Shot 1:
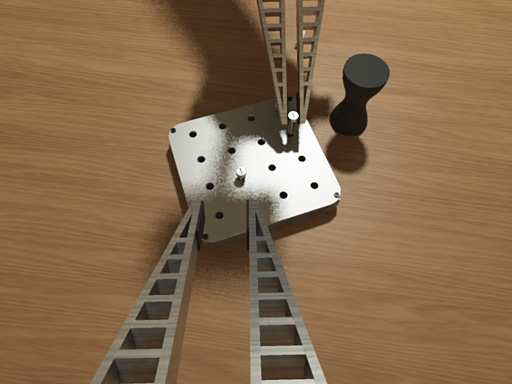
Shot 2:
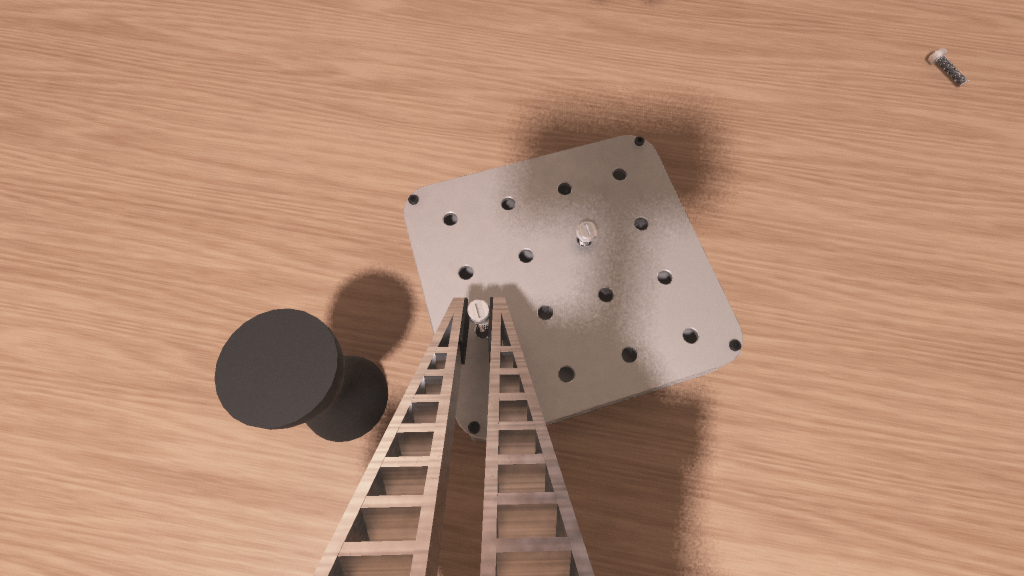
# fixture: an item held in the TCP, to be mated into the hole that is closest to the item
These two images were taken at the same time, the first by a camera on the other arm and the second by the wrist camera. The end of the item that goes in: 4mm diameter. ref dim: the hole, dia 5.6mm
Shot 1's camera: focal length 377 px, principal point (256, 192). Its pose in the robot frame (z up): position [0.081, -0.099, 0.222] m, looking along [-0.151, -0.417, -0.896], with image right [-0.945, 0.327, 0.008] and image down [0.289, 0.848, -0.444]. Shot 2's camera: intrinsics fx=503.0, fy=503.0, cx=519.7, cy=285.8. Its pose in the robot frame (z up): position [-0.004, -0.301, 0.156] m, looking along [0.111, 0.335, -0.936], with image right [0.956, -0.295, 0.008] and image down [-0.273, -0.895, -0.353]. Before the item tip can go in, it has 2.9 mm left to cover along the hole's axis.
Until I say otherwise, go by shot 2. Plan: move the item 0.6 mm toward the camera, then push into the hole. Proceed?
Yes. It's already straight, so go ahead.
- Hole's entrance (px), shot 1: (290, 133)
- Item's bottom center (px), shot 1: (290, 132)
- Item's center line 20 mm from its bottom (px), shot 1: (293, 115)
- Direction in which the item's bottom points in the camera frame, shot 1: [-0.01, 0.46, 0.89]
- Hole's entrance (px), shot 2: (482, 330)
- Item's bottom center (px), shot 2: (482, 326)
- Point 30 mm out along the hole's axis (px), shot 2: (476, 304)
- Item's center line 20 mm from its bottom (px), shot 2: (478, 310)
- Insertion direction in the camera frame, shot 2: [-0.01, 0.35, 0.94]
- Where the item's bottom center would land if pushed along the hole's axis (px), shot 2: (482, 328)
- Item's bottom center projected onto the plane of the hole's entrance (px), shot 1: (290, 134)
